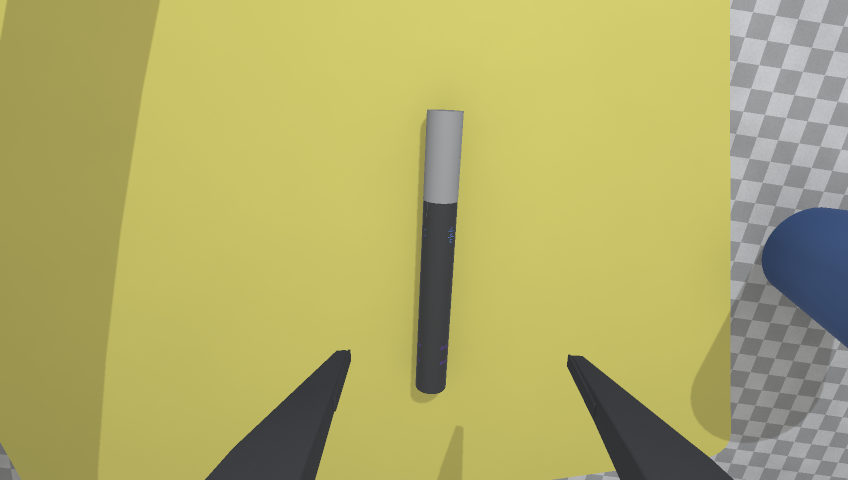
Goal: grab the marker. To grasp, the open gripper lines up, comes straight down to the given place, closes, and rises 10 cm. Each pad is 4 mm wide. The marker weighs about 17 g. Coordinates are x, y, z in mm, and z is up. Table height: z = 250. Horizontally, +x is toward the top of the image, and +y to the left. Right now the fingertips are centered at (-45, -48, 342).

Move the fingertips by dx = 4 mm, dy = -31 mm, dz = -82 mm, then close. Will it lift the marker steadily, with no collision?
No.
